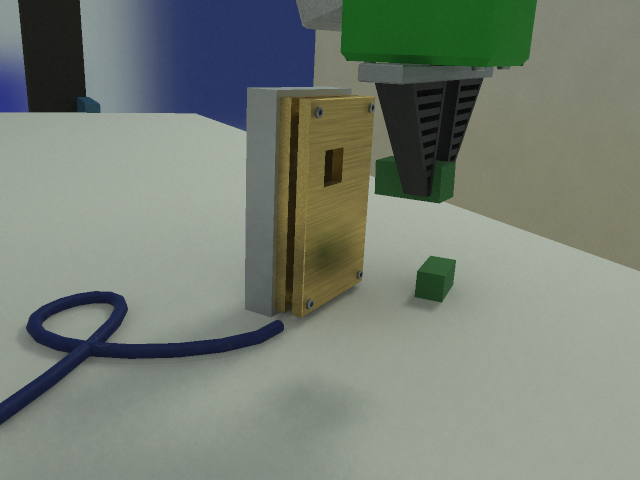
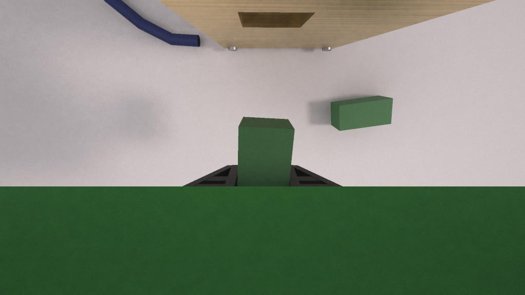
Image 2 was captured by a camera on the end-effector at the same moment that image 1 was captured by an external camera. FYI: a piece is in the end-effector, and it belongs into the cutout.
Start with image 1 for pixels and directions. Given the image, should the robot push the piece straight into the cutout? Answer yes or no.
No. Tilt the piece's tail end 3 degrees further from the camera, pivoting on its tip. Shift the piece 1.8 mm further from the camera. Then slide it straight in.
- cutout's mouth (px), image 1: (333, 167)
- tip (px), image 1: (383, 174)
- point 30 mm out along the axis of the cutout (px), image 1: (392, 175)
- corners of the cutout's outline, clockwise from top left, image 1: (325, 150), (343, 147), (341, 182), (323, 187)
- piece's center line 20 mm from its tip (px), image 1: (424, 179)
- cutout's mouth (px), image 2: (273, 21)
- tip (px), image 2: (266, 122)
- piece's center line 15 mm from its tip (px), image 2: (263, 168)
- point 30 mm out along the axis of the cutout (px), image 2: (271, 133)
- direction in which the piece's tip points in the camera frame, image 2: [0.05, -0.95, -0.31]
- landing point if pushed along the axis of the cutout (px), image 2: (266, 20)
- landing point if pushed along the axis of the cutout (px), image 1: (331, 166)
